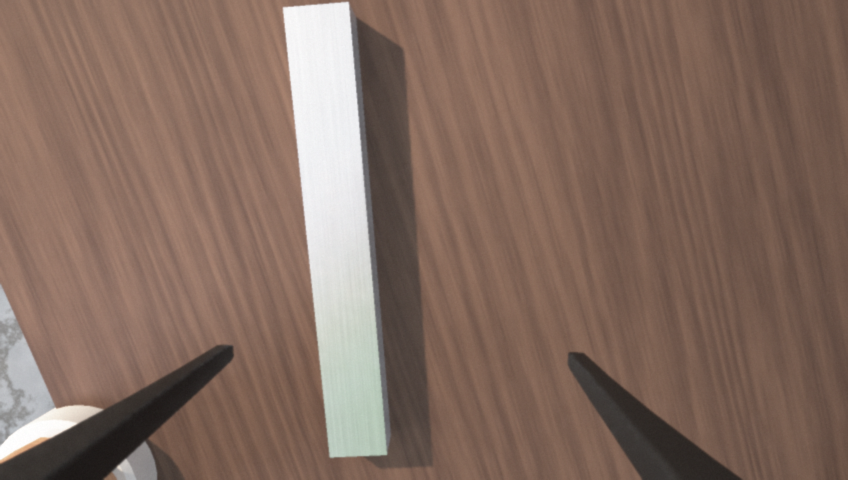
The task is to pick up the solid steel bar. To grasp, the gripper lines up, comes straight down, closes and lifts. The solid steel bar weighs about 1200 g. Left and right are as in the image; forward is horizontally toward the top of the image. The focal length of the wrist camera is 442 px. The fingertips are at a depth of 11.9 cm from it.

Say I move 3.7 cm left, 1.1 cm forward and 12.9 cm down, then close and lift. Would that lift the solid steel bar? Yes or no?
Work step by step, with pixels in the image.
Open fingertips: (272, 242) and (433, 244)
Their height above the table: 0.8 cm
Way in: clear.
The fingers overlap it by 1.1 cm from their tips.
Width at the pads: 3.3 cm
Once gripped, the pads press on it about 5° from head-on.
Weight: about 1200 g
Center of mass: (342, 243), 0.1 cm horizontally from the middle of where it's gripped
The pads can hold that.
Answer: Yes
